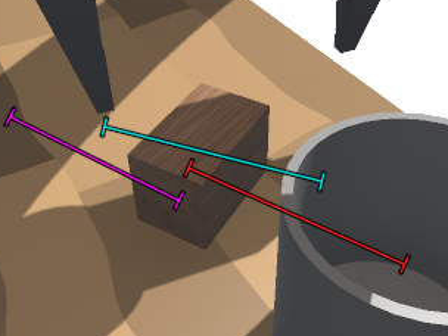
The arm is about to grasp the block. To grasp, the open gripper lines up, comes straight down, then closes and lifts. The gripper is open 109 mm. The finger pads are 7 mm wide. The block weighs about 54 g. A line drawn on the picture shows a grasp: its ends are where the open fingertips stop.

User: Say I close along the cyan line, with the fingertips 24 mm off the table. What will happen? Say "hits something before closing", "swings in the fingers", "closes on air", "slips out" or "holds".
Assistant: holds
